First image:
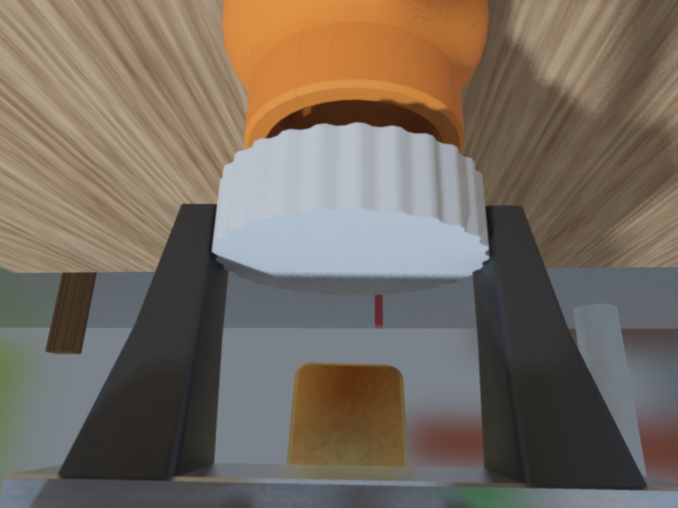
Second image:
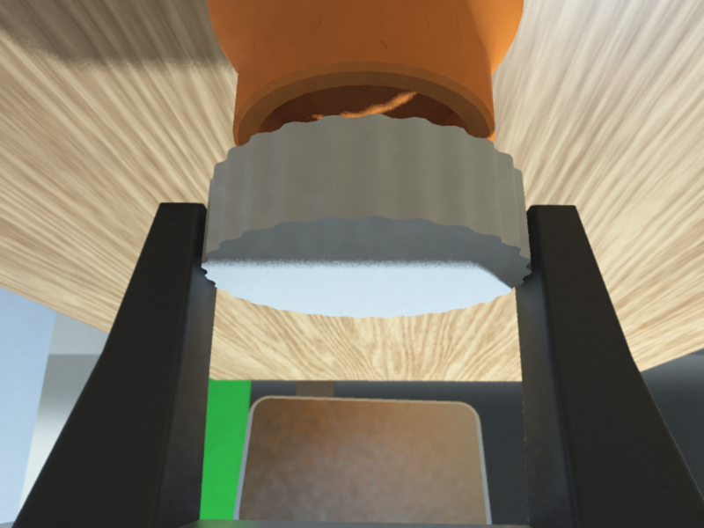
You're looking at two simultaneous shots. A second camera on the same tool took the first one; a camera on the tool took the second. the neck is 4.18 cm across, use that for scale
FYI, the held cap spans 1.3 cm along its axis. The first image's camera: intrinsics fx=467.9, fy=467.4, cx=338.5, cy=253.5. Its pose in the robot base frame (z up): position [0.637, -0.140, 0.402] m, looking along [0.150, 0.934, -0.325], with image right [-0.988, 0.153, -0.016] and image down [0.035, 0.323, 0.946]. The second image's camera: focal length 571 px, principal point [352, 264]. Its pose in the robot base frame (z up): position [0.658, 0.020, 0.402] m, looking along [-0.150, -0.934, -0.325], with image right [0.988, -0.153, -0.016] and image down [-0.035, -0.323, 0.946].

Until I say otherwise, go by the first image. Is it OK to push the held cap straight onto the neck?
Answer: Yes. It's lined up and straight, so slide it straight on.
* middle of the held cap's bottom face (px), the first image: [350, 197]
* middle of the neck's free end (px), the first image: [353, 155]
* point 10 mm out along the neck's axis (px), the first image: [353, 202]
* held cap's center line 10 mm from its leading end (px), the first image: [350, 247]
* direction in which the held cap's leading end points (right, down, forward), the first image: [0.02, -0.95, 0.33]
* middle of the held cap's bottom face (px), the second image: [365, 200]
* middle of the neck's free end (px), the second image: [363, 150]
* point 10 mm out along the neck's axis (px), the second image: [362, 206]
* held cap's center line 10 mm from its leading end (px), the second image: [365, 260]
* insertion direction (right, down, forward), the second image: [0.02, -0.95, 0.32]
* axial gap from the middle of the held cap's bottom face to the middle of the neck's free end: 9 mm
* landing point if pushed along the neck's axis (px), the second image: [366, 150]
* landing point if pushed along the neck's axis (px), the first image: [351, 155]

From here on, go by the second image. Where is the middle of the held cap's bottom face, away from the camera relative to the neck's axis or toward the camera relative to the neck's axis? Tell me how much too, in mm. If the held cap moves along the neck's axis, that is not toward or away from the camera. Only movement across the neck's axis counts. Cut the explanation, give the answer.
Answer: 0 mm

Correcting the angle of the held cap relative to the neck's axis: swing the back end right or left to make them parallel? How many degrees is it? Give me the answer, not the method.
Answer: 0°
